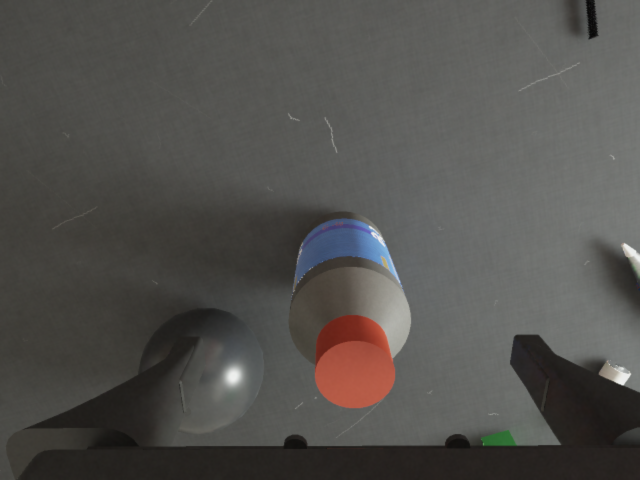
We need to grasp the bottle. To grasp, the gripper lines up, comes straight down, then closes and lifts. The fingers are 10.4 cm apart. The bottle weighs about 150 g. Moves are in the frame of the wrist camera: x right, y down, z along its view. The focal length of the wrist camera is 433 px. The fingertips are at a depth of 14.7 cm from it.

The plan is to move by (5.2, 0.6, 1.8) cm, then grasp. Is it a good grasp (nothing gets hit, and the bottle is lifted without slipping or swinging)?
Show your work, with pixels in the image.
Open fingertips: (353, 354) and (627, 353)
Their height above the table: 10.4 cm
Way in: a finger hits the bottle at (332, 390).
Answer: No.
